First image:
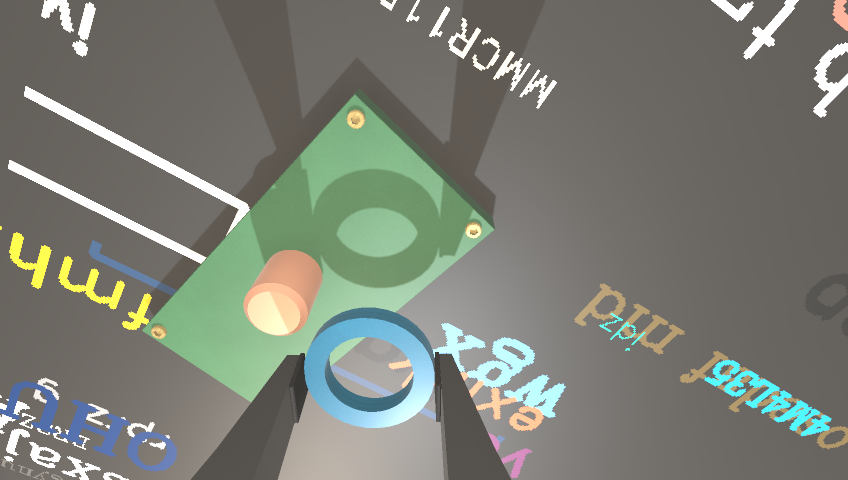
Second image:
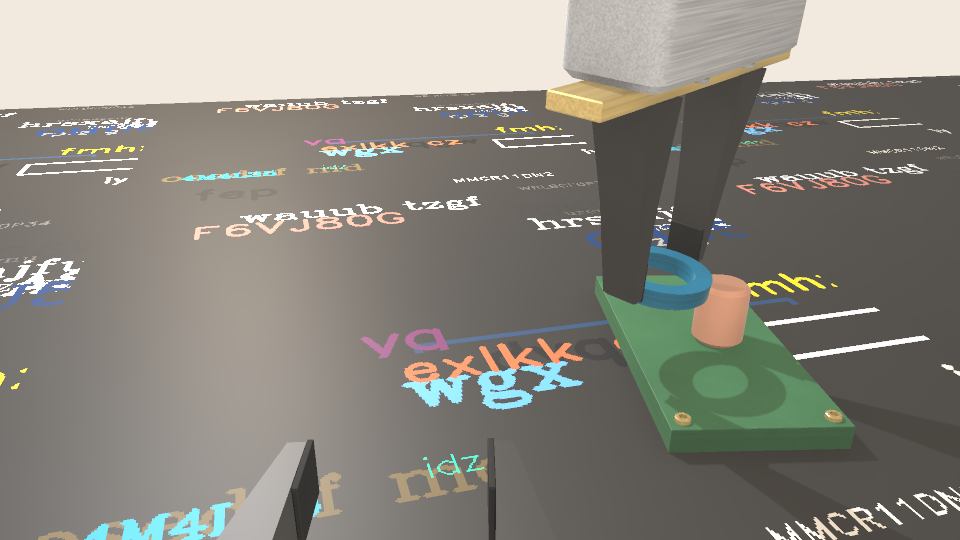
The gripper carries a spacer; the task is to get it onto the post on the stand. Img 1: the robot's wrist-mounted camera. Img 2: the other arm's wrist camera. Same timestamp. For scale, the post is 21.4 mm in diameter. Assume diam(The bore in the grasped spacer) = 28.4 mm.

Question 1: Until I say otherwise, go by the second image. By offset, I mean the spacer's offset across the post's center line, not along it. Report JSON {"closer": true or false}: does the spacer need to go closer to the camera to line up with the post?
{"closer": false}
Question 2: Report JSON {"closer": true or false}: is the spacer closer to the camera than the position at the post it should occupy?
{"closer": true}
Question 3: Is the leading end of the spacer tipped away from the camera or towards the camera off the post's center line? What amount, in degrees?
Away, 2°
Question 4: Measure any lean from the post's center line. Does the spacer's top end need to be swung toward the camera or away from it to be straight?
The top end needs to be swung away from the camera.
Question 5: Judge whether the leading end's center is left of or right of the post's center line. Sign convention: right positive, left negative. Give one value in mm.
-27.2
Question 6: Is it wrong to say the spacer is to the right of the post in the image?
Yes
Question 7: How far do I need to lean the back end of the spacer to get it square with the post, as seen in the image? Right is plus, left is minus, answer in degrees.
-6°
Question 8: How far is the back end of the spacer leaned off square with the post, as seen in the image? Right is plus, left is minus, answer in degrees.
6°
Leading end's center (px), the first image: (372, 362)
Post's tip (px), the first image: (273, 313)
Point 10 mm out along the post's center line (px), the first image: (264, 332)
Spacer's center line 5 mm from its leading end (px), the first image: (369, 371)
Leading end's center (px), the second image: (655, 283)
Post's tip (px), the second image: (725, 282)
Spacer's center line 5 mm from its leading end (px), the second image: (657, 272)
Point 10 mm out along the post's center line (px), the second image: (728, 260)
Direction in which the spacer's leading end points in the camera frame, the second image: [-0.11, 0.88, 0.46]
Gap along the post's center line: 5.2 mm
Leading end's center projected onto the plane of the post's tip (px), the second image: (653, 295)
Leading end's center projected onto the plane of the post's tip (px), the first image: (374, 352)
